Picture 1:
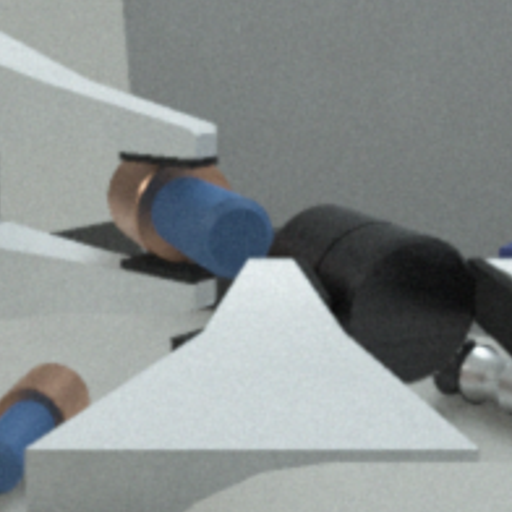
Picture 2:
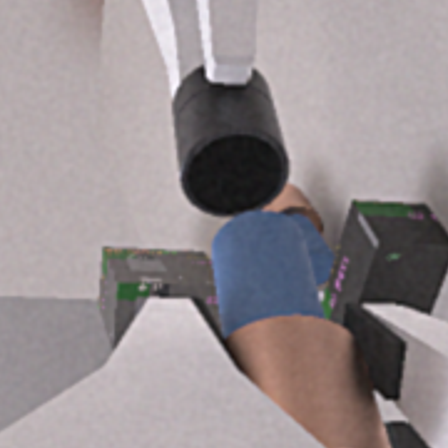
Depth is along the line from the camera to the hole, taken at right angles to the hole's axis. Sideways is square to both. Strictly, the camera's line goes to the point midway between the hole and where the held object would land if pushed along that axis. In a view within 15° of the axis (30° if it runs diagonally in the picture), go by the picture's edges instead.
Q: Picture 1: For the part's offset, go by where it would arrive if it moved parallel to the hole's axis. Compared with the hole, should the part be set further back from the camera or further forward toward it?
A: Further back
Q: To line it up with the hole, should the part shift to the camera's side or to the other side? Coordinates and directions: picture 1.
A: the other side
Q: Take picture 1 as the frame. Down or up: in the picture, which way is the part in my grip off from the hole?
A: down
